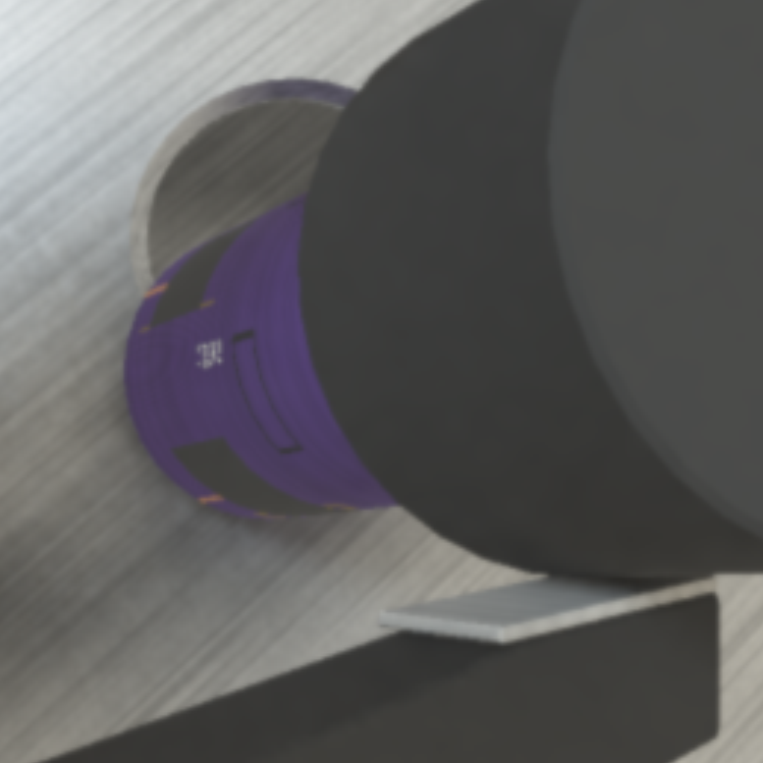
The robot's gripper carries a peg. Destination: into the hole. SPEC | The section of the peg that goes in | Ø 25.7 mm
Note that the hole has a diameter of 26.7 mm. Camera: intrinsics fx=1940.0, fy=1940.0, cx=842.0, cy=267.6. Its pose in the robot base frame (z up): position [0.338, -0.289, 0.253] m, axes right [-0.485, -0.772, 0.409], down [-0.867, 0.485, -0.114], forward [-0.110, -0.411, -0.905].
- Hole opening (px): (303, 239)
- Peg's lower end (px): (273, 372)
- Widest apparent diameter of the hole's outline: 302 px
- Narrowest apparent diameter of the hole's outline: 288 px
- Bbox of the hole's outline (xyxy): [148, 95, 449, 385]
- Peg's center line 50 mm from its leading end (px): (524, 300)
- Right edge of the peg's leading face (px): (411, 379)
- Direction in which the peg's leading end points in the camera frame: [-0.57, 0.14, 0.81]
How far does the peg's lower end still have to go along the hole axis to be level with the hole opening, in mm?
Can't tell exactly when looking along the axis: about 0 to 8 mm. A look from the side would help.
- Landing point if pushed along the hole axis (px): (269, 374)
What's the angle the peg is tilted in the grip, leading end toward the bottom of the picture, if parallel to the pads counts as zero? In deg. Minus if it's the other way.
8
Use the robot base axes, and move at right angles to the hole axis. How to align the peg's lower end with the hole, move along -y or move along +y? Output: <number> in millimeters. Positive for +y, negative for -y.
-8.7
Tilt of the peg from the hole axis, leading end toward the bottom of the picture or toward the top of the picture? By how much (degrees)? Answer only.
Down, 2 deg
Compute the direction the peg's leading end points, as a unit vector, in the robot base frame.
[0.07, 0.18, -0.98]
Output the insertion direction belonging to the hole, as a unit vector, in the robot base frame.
[0.00, 0.00, -1.00]
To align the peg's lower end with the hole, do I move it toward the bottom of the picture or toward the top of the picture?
Up
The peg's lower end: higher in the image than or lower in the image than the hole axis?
Lower
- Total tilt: 11 deg
